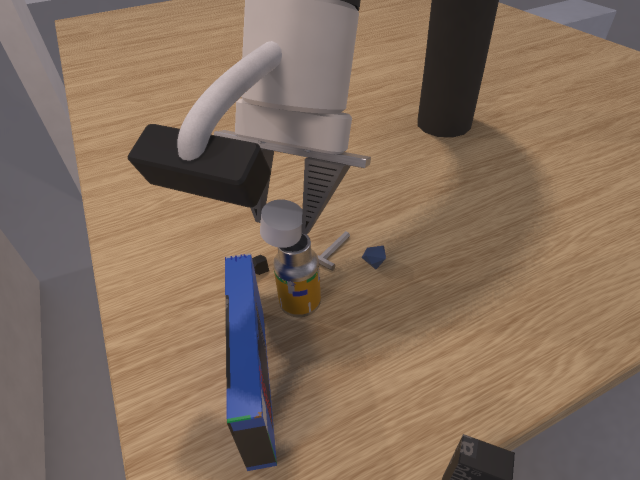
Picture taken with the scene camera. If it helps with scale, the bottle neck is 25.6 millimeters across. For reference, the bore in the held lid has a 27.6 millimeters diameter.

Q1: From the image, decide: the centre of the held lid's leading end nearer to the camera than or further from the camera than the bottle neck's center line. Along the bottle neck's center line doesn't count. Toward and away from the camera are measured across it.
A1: further
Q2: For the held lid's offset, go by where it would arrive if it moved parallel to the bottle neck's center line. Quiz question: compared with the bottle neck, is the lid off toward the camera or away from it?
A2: Away from it
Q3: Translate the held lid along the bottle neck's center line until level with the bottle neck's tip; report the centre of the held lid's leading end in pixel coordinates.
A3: (281, 236)
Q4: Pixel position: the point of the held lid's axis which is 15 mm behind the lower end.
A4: (282, 218)
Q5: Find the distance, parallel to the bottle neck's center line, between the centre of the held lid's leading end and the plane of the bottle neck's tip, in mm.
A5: 4 mm
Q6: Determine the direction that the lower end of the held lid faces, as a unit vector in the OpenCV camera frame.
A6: [-0.15, 0.66, 0.74]
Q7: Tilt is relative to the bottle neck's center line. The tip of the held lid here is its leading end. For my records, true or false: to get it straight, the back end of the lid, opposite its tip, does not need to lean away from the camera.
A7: False
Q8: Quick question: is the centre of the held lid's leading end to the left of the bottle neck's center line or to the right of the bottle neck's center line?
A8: left
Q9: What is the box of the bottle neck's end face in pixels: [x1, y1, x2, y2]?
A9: [277, 230, 310, 253]
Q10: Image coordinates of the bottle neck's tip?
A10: (293, 241)
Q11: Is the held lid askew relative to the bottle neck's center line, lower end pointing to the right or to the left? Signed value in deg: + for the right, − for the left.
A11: -10.3
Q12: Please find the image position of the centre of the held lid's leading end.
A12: (280, 232)
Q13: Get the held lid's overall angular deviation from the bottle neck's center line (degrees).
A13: 11.7°
